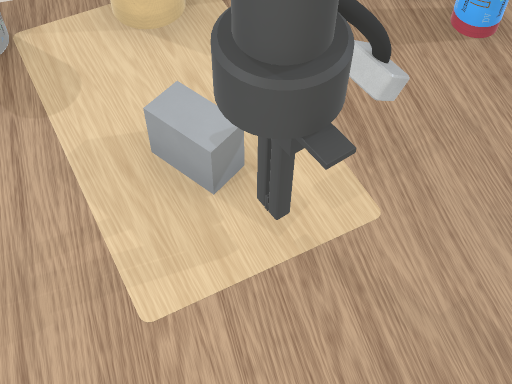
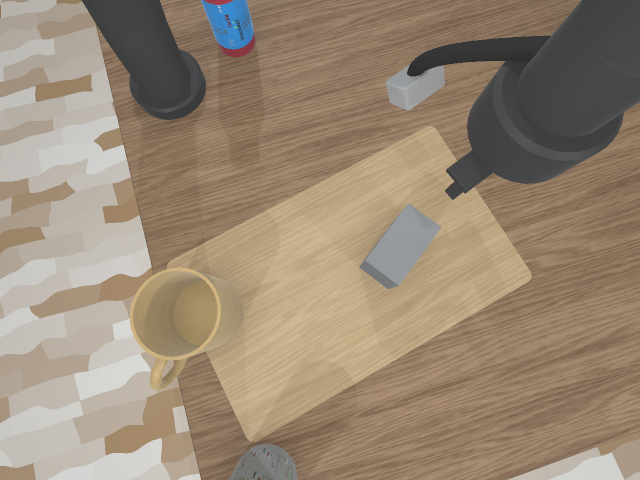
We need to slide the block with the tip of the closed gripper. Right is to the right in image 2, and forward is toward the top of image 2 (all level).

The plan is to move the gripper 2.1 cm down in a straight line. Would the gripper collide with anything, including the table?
No.
